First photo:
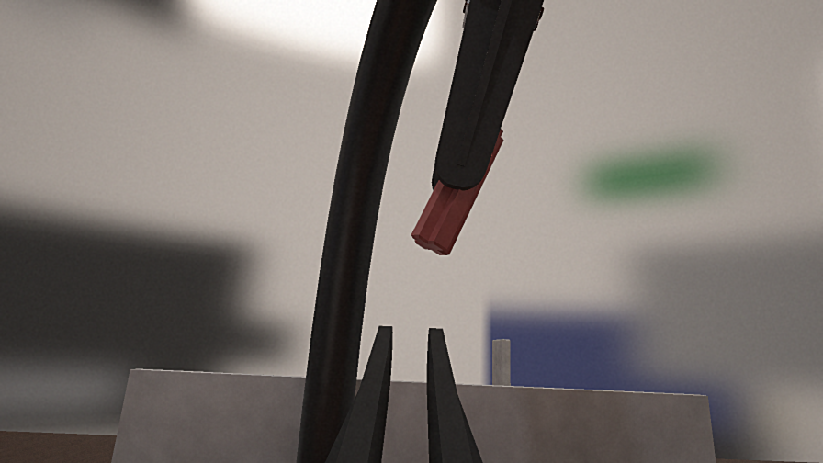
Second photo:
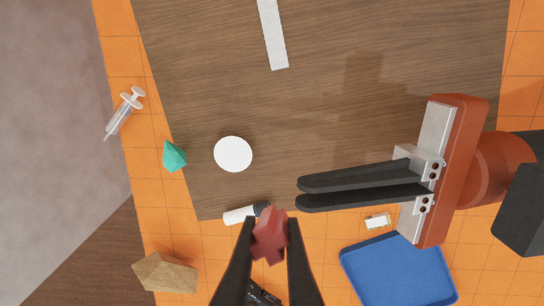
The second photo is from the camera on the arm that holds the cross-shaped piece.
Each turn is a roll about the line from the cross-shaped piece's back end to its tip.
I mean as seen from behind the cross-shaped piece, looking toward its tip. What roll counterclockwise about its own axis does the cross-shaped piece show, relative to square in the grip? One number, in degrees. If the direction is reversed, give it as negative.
+29
